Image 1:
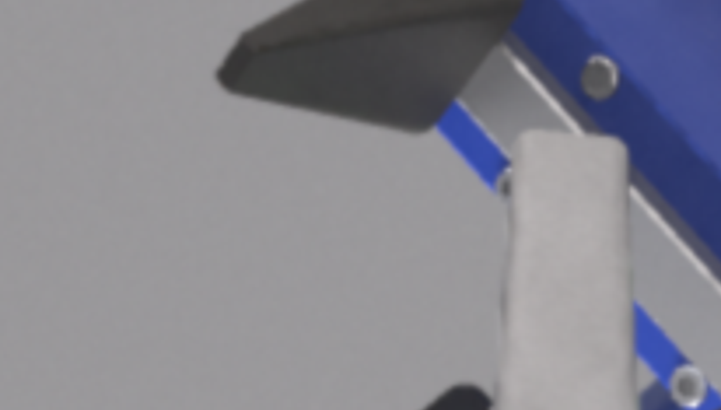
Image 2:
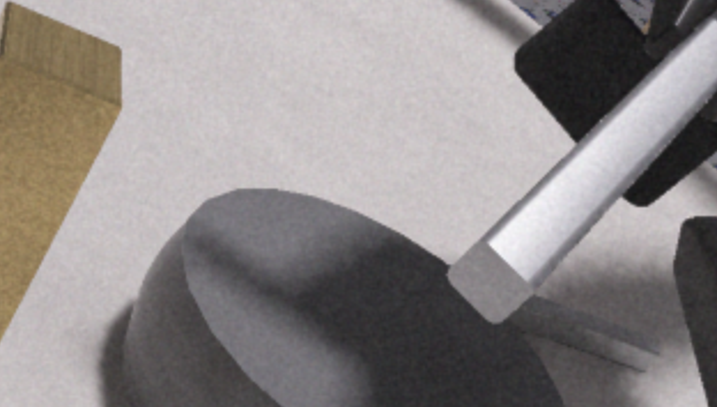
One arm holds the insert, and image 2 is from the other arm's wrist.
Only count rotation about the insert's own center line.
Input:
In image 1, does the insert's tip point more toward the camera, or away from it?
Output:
away
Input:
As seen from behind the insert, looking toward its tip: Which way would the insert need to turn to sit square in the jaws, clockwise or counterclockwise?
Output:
counterclockwise
